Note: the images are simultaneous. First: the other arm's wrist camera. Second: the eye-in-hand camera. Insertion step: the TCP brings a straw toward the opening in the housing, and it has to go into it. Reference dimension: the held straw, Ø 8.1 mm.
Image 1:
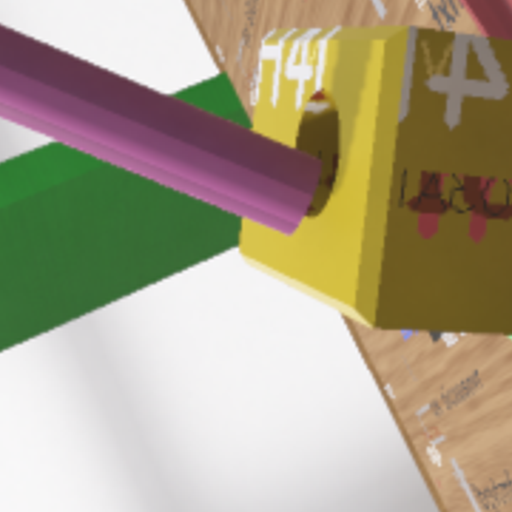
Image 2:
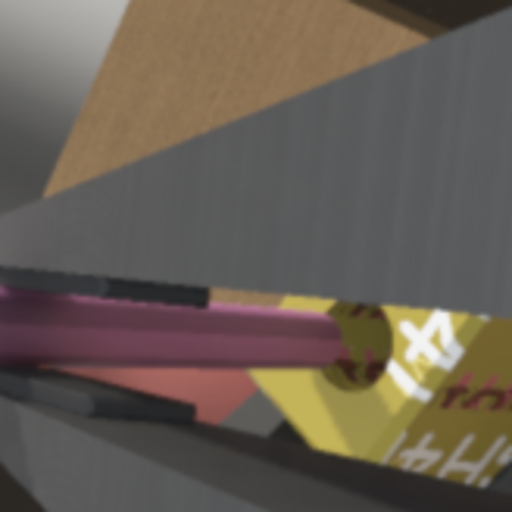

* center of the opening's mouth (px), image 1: (316, 153)
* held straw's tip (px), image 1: (304, 197)
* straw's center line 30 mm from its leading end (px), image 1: (10, 74)
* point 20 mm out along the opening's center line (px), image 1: (117, 133)
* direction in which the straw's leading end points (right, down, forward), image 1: [0.90, 0.38, 0.23]
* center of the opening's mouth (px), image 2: (353, 343)
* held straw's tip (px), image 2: (313, 340)
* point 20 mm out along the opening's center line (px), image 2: (244, 335)
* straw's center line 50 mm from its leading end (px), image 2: (135, 332)
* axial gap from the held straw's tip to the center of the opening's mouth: 2 mm
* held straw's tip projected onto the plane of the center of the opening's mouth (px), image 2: (322, 341)
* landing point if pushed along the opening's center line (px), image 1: (321, 198)
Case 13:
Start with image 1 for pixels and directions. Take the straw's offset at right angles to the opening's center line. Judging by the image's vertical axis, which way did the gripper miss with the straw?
Down
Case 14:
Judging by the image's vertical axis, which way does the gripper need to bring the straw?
Up
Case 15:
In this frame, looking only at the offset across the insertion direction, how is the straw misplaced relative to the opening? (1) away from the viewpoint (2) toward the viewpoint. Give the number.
2
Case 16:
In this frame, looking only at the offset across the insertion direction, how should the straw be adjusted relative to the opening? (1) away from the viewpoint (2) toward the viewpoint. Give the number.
1
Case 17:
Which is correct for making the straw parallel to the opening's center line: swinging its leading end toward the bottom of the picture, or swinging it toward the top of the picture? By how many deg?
up, 17 degrees
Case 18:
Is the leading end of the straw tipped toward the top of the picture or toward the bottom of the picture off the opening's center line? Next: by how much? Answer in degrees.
down, 17 degrees
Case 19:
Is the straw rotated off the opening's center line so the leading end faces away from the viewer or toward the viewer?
toward
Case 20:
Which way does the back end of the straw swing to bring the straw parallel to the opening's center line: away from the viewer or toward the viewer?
toward
